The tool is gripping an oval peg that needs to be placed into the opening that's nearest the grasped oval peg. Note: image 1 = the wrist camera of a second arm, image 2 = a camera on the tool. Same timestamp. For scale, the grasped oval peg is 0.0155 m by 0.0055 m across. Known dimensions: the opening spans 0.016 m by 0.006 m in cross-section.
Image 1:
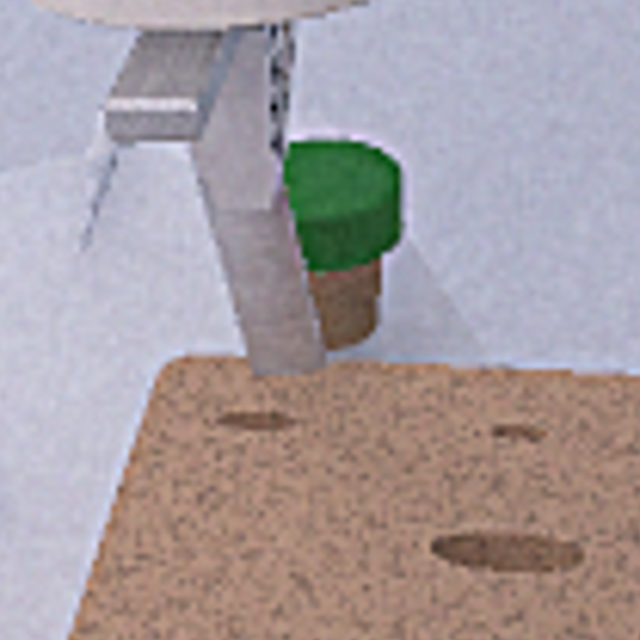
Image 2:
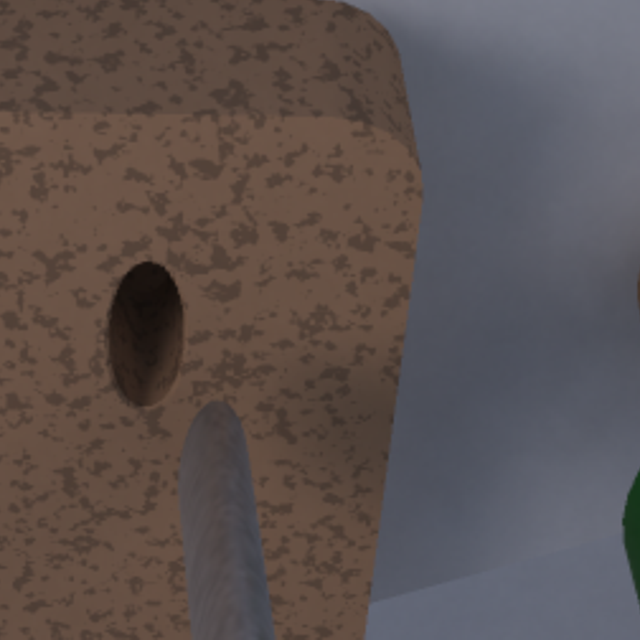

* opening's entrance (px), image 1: (257, 419)
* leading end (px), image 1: (290, 368)
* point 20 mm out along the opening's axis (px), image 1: (249, 335)
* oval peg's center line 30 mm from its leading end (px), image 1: (254, 234)
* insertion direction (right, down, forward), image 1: [0.08, 0.73, 0.68]
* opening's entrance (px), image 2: (146, 339)
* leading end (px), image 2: (213, 479)
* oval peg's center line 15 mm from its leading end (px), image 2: (230, 623)
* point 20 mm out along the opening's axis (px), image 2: (147, 547)
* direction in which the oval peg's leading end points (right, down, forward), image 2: [-0.04, -0.41, 0.91]
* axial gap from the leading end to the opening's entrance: 8.6 mm
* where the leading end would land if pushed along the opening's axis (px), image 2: (210, 395)
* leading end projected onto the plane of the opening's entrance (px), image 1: (293, 404)
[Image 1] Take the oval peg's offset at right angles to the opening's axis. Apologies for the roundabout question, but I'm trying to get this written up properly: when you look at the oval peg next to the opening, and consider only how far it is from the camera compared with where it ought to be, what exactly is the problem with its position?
It's too far from the camera
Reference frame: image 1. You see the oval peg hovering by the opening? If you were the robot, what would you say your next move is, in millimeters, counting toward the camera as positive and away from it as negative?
+3.9 mm
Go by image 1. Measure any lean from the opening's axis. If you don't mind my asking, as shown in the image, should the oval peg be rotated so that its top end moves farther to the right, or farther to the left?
Its top end should move 9° farther to the right.
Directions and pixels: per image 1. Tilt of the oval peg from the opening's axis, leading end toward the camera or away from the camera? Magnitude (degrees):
toward, 4°
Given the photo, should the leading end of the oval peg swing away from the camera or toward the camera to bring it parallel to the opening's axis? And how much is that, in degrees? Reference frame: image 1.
away, 4°
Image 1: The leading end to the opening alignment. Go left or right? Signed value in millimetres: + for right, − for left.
-7.1
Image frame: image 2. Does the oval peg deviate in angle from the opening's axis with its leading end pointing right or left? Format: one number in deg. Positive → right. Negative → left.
-3
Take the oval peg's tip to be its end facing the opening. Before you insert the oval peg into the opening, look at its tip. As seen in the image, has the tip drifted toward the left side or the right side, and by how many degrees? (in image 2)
The left side, 3 degrees
